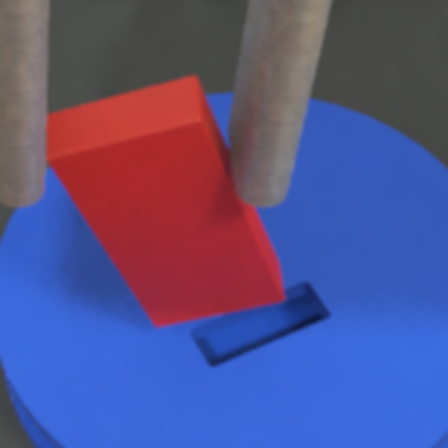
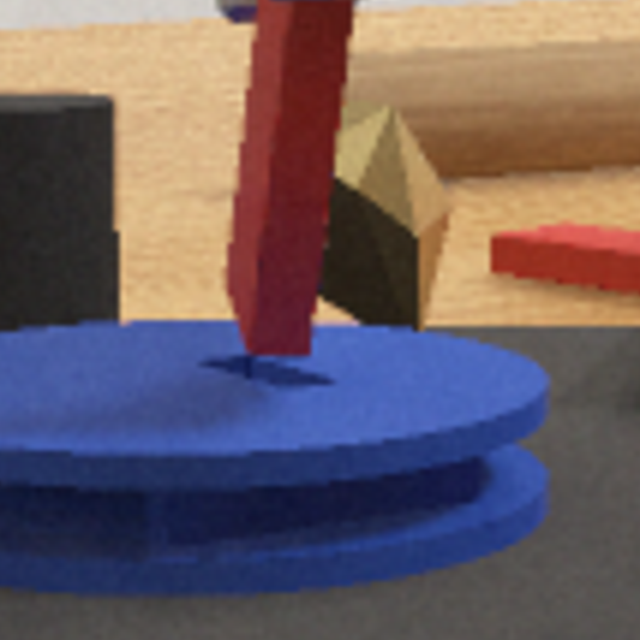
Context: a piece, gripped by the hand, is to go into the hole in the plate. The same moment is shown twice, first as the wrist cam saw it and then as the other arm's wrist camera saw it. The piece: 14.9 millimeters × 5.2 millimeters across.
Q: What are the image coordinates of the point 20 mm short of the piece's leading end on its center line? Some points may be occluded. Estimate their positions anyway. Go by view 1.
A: [167, 204]
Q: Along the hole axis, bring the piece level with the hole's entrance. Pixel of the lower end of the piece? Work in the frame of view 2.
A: [266, 382]
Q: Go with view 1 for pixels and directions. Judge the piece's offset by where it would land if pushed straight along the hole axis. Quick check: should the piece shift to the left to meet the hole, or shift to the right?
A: It should shift to the right.
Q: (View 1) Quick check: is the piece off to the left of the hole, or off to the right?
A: It's off to the left.
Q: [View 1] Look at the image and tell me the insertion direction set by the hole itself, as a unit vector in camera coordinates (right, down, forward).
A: [0.14, 0.58, 0.80]
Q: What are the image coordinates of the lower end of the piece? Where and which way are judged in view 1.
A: [217, 295]
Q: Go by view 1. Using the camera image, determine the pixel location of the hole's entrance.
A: [259, 323]
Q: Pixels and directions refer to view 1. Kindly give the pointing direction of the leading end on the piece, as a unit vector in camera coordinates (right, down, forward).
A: [0.37, 0.47, 0.80]
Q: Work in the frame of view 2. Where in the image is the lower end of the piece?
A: [265, 322]
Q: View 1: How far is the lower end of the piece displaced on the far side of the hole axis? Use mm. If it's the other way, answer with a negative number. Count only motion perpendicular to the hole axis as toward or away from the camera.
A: 0
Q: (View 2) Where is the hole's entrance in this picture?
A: [267, 371]
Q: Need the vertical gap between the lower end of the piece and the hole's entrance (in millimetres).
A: 5
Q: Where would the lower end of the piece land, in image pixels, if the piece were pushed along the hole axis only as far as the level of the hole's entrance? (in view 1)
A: [218, 320]
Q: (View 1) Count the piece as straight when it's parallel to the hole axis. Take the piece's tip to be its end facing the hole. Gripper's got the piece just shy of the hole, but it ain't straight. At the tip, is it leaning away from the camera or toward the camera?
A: Away
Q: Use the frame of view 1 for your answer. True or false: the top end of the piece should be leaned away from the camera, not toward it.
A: True
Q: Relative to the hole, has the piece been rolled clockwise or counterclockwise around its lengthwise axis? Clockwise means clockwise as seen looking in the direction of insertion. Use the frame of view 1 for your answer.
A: clockwise
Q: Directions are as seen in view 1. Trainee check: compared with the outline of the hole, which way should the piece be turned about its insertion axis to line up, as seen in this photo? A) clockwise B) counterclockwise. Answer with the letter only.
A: B
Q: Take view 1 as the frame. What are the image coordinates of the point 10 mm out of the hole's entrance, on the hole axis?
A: [260, 272]
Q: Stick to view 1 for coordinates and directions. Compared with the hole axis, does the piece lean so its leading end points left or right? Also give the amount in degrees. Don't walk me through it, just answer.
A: 13 degrees right
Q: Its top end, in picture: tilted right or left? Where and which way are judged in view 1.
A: left
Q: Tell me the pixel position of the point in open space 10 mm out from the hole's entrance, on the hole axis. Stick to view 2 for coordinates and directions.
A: [265, 256]
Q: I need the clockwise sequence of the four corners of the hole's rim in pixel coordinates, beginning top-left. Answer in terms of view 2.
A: [193, 361], [250, 354], [344, 382], [284, 389]
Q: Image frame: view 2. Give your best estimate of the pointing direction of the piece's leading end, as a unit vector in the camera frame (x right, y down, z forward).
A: [-0.11, 0.92, 0.37]
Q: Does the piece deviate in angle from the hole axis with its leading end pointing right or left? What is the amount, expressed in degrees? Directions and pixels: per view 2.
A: 7 degrees left
